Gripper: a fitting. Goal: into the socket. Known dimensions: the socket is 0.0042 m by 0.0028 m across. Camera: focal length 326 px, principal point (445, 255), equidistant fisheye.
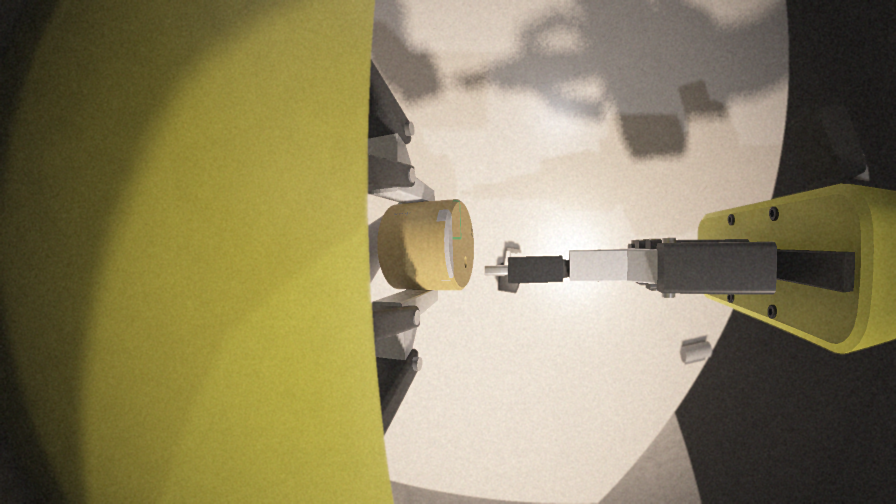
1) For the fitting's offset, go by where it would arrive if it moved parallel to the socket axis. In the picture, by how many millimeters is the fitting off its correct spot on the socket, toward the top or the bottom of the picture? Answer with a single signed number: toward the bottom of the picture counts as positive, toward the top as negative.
+3.2 mm
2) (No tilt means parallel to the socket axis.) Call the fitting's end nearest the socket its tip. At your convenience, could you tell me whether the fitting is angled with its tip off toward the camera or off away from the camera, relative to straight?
Toward
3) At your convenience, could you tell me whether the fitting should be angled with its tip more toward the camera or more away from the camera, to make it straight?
Away
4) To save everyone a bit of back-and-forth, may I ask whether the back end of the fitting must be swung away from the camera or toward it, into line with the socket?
Toward
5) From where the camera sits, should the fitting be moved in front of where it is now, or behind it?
in front
